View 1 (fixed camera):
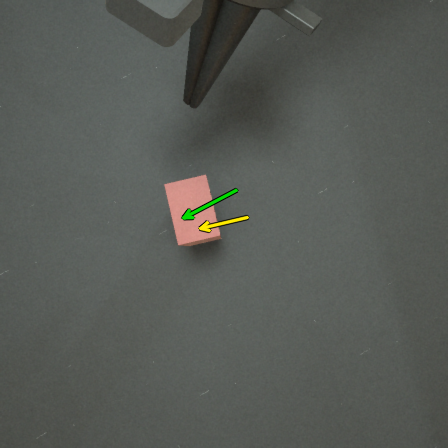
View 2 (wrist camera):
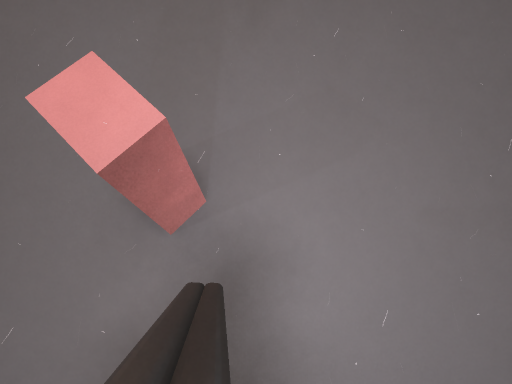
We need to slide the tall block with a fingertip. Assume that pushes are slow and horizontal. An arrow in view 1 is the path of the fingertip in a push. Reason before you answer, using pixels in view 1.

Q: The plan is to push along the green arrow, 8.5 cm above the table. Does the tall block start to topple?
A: Center of mass: (196, 215)
Path: (236, 190) to (183, 217)
The push is 8.5 cm up, and the edge of the base is 1.8 cm past the center of mass.
Tipping takes table friction over about 0.2, and most tables have more.
Answer: Yes
